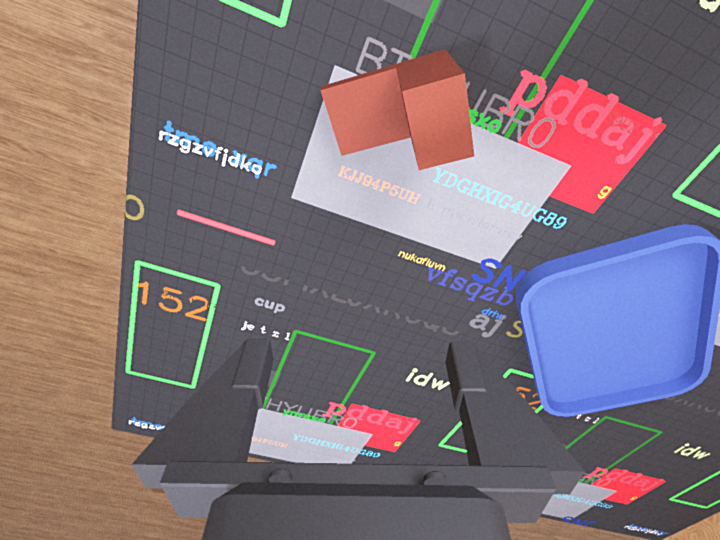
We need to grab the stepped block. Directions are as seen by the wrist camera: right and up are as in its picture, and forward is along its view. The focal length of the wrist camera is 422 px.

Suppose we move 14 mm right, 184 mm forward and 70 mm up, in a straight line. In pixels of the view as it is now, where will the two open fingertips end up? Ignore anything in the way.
(340, 211) and (415, 213)

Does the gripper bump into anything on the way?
No.
